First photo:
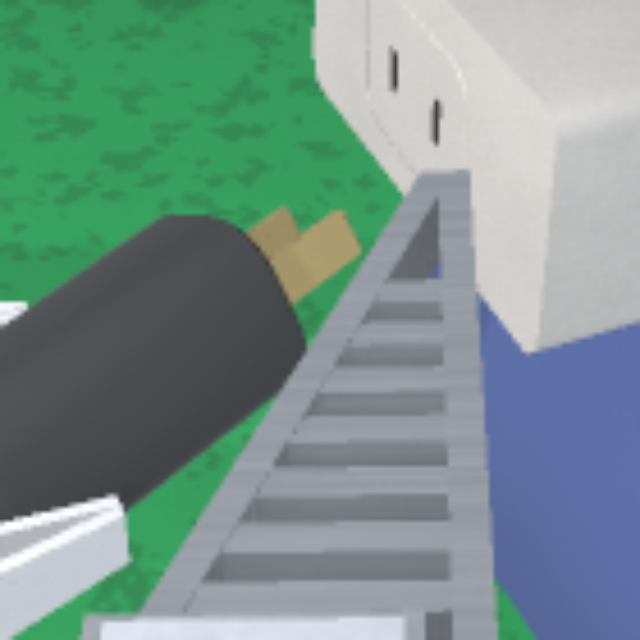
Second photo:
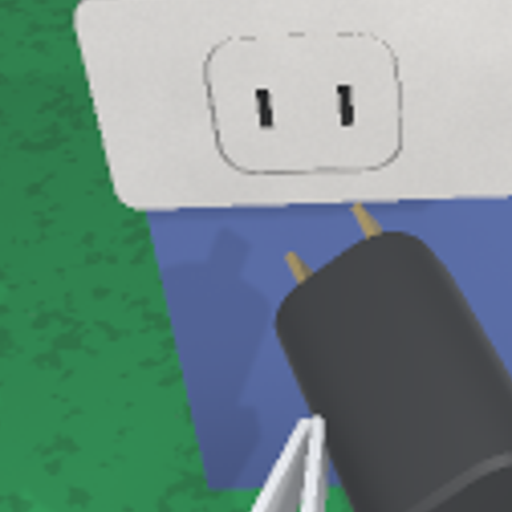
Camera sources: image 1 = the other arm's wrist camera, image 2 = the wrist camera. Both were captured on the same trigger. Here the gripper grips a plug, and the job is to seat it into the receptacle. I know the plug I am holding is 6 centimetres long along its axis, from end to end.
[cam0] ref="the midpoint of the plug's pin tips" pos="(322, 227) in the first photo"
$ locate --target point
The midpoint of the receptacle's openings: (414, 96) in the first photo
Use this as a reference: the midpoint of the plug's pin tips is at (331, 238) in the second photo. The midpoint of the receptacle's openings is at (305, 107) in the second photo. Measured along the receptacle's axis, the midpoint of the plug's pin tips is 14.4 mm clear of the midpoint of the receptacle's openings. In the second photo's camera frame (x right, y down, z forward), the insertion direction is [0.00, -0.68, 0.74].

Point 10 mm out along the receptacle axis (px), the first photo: (344, 113)
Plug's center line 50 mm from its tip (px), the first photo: (25, 445)
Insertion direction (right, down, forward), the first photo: [0.93, -0.23, 0.30]
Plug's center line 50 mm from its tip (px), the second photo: (451, 474)
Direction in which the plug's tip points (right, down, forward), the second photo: [-0.36, -0.70, 0.61]
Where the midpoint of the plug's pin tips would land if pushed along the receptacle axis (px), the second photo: (336, 188)
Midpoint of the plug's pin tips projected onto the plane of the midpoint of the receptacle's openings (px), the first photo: (422, 202)
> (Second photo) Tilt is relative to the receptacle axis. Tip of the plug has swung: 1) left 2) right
1
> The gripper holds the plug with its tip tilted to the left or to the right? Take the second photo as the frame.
The tip is tilted to the left.
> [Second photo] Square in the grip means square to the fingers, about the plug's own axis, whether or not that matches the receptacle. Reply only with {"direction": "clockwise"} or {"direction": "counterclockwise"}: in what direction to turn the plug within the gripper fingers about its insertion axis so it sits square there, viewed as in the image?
{"direction": "clockwise"}
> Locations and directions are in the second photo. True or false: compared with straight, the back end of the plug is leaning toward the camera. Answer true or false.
false
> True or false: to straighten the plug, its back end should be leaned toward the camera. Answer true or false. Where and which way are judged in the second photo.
true
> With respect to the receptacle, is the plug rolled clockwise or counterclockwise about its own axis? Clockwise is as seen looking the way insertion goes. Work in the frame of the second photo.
Counterclockwise
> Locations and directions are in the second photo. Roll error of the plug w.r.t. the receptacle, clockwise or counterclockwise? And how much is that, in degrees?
Counterclockwise, 28 degrees
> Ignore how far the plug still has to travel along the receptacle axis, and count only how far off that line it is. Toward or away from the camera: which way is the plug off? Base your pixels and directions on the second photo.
Away from the camera
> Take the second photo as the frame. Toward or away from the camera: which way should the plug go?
Toward the camera
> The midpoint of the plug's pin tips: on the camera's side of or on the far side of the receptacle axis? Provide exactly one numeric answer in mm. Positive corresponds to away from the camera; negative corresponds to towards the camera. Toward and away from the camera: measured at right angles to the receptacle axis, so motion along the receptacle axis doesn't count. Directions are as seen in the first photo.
6.6
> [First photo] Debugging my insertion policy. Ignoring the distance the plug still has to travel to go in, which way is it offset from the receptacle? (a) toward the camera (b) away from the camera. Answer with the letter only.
b
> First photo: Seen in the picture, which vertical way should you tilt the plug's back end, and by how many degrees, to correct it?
Up, 19°
